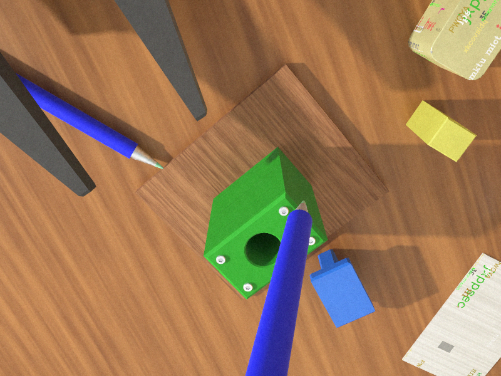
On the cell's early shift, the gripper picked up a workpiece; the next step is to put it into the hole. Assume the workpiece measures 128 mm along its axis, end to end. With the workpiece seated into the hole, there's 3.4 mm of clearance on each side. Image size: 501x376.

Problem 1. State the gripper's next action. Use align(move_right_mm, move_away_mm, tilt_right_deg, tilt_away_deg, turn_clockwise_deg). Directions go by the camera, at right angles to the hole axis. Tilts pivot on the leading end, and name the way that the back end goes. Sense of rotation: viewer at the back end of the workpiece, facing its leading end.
align(-19.0, 24.7, 10, 0, 0)
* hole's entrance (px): (264, 250)
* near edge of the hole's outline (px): (261, 233)
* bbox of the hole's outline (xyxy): [245, 233, 282, 266]
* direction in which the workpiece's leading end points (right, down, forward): [0.18, -0.37, 0.91]
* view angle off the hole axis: 27°
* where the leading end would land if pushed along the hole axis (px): (301, 191)
